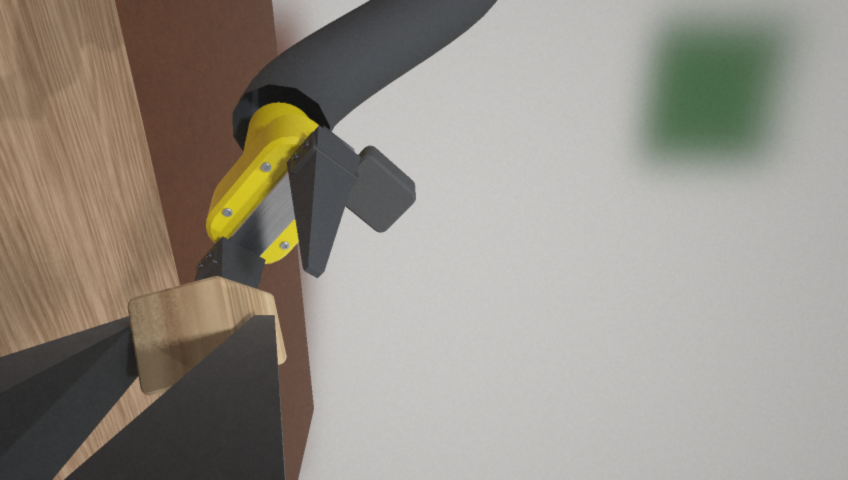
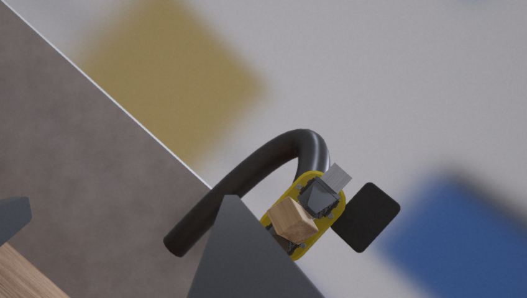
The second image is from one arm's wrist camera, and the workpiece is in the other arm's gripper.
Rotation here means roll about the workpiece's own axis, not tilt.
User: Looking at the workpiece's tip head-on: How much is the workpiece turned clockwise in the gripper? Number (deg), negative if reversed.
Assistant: +15
